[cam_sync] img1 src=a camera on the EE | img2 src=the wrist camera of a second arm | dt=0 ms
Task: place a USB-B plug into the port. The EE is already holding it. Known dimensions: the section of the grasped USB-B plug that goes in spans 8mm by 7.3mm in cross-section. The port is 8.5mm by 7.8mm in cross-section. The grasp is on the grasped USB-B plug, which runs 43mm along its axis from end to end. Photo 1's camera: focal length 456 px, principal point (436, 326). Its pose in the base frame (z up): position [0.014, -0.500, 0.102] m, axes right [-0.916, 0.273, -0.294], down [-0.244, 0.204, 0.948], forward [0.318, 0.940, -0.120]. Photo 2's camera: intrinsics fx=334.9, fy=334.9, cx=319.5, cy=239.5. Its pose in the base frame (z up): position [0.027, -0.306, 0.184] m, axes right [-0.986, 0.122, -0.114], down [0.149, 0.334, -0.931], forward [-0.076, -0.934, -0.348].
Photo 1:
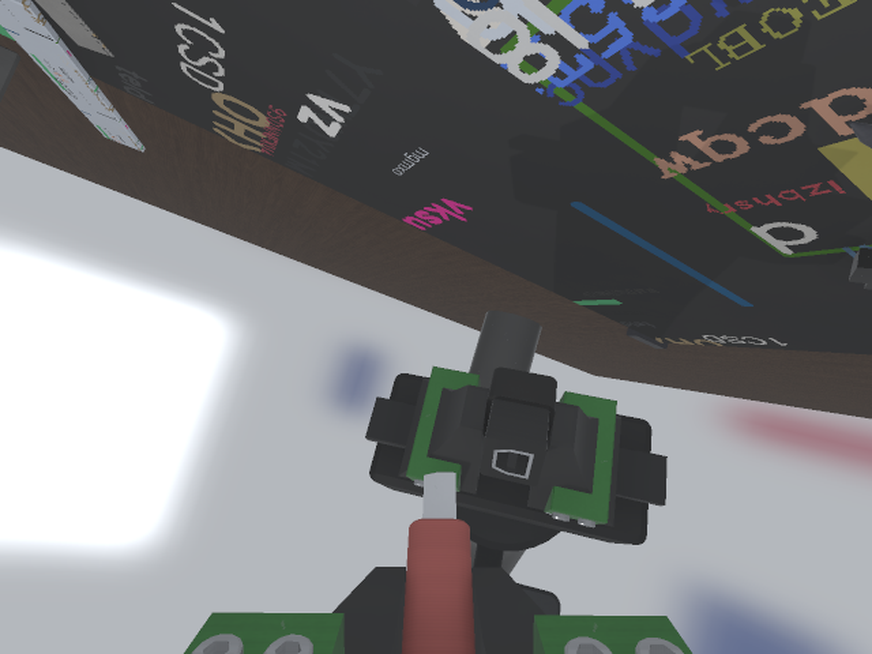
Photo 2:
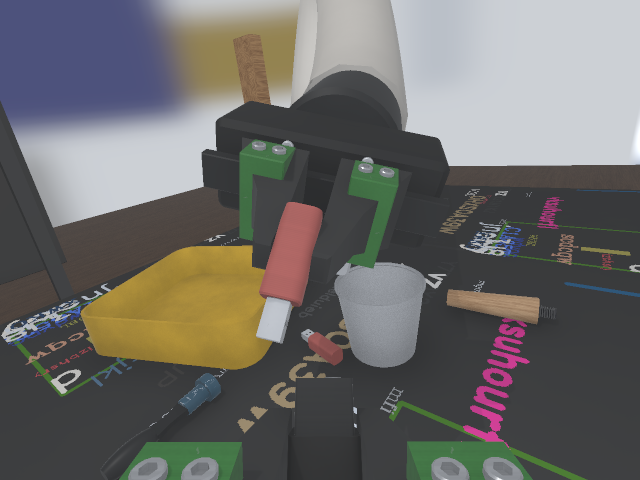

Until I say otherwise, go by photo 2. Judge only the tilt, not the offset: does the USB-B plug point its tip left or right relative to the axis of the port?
Left
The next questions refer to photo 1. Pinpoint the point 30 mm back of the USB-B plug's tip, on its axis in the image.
(438, 625)
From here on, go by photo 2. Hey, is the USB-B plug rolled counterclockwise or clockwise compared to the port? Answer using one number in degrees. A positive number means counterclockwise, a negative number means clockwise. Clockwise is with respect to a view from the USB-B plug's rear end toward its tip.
1
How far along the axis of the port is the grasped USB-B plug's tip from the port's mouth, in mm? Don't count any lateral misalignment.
10.3 mm
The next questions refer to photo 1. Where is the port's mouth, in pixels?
(511, 462)
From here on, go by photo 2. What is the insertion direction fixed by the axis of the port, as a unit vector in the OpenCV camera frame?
[0.00, 0.93, -0.38]
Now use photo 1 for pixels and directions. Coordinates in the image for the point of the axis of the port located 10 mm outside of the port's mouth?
(506, 498)
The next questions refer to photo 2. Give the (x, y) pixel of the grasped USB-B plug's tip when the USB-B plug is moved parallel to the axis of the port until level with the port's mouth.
(267, 378)
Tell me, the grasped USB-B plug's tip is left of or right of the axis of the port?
Left
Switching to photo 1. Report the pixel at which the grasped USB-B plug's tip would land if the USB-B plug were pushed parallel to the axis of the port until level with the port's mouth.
(449, 446)
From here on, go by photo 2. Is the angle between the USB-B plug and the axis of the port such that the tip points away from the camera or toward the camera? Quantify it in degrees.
Away, 4°
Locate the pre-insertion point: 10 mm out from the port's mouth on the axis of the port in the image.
(323, 340)
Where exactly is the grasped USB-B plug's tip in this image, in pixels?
(269, 340)
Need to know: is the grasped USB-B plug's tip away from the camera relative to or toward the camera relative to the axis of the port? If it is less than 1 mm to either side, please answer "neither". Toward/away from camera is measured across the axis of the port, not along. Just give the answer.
Away
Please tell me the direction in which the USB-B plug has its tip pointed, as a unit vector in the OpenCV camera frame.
[-0.23, 0.92, -0.33]
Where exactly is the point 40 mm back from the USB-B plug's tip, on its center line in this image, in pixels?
(302, 218)
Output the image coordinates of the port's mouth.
(324, 378)
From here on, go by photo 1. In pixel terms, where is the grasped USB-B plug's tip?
(439, 480)
